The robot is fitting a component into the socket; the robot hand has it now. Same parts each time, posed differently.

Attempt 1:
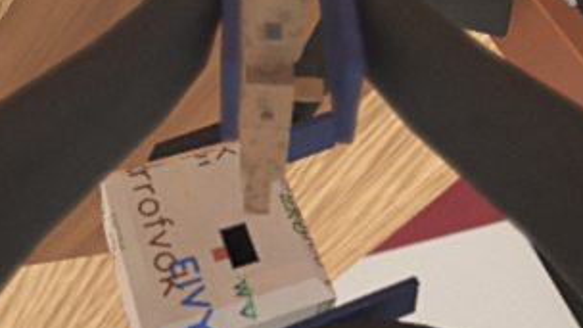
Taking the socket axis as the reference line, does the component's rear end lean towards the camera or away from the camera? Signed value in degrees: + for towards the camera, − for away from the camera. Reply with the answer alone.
-6
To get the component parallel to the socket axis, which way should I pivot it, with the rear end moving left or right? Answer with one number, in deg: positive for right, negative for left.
2
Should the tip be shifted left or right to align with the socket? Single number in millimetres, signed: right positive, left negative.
-1.3
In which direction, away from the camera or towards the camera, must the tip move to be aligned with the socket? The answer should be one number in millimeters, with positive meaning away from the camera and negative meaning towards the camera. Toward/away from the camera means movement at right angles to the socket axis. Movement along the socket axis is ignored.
-0.7
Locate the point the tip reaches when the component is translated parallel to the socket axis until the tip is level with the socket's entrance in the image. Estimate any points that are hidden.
(249, 242)

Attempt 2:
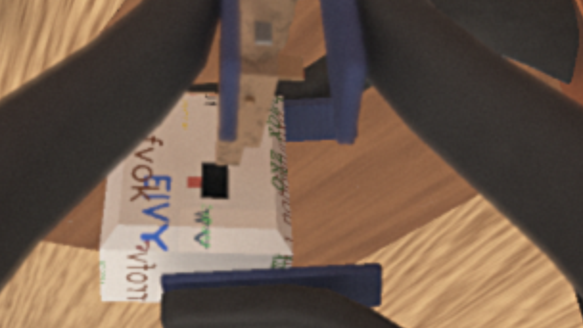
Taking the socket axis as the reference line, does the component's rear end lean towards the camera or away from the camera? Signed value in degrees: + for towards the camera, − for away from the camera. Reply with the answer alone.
6
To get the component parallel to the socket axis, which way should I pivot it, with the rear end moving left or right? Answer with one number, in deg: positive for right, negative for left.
-4
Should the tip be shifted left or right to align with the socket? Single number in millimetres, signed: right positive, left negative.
-1.4
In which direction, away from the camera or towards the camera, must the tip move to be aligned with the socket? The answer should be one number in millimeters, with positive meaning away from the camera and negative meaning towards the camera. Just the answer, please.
0.0
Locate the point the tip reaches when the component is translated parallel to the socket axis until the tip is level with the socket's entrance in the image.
(224, 181)

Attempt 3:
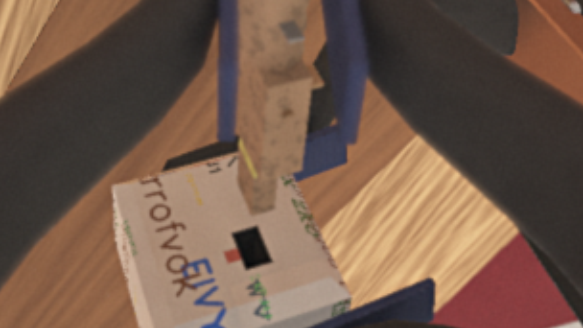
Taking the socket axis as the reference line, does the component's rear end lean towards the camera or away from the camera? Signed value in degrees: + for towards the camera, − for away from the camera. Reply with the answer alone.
0
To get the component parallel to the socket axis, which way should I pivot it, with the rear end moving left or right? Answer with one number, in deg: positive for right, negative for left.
0
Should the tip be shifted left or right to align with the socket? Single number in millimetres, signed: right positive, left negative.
0.0
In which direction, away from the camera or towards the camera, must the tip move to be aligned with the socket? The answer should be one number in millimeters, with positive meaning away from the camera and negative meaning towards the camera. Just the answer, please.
0.1
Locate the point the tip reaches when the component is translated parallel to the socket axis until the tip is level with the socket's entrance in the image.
(251, 248)

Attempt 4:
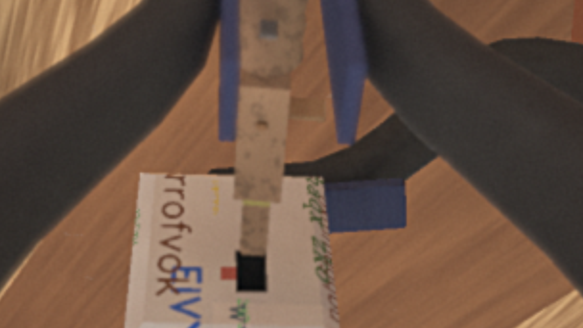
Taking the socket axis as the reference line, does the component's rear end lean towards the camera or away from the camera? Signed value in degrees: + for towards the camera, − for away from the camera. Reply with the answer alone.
-5
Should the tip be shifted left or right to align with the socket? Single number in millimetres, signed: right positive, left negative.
0.0
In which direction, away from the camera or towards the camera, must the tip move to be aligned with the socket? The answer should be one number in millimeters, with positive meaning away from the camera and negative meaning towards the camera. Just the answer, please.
-0.1
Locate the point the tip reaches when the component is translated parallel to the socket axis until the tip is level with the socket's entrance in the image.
(251, 270)

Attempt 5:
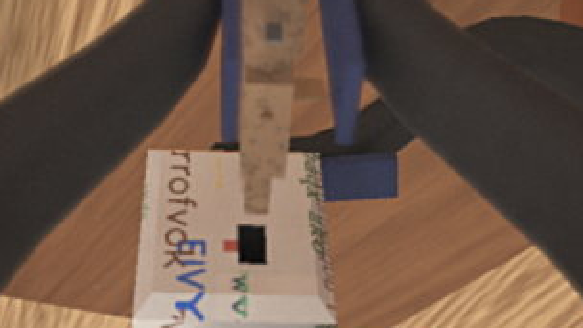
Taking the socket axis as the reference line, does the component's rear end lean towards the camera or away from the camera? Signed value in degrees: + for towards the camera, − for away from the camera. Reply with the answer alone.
0
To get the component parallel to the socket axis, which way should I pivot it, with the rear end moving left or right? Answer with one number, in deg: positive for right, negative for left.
0
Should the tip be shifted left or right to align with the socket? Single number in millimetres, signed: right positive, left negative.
0.0
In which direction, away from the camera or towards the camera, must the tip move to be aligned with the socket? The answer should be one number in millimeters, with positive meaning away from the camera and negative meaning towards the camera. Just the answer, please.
0.0
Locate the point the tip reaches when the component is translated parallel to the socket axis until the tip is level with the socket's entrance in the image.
(251, 244)

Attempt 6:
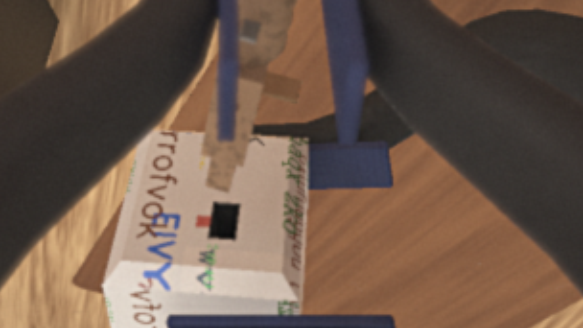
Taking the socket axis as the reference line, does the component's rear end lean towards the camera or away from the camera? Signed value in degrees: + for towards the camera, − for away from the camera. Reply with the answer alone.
6
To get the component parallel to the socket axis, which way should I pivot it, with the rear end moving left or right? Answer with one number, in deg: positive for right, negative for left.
-10
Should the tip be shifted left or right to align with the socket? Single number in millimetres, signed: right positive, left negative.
0.0
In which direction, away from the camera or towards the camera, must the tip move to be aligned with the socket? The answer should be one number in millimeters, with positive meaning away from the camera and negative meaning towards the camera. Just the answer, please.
0.1
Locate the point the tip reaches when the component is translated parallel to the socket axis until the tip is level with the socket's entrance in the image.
(224, 221)

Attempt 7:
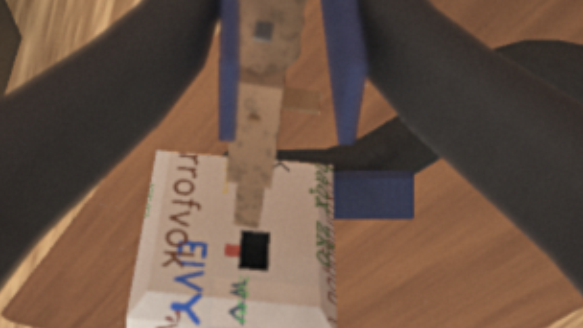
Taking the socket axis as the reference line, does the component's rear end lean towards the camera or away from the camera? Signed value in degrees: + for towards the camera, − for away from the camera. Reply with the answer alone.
0
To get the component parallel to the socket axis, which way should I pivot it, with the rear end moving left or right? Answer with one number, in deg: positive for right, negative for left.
-1
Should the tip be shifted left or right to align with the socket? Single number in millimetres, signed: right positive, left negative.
1.2
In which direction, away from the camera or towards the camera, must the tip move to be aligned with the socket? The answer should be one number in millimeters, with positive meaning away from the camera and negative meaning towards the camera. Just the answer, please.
-0.4
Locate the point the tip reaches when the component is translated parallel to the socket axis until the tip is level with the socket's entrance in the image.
(245, 246)
